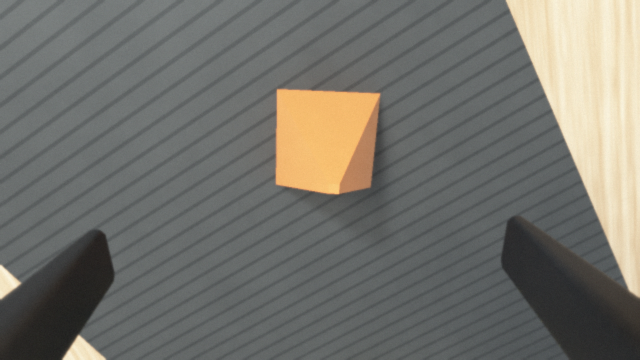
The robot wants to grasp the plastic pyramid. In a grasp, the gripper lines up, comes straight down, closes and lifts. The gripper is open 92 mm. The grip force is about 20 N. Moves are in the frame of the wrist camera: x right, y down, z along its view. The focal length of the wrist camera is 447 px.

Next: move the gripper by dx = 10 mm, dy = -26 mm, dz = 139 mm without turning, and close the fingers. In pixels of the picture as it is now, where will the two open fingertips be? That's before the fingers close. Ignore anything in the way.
(248, 163) and (417, 159)

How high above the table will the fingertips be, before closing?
29 mm

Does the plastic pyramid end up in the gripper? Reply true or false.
true
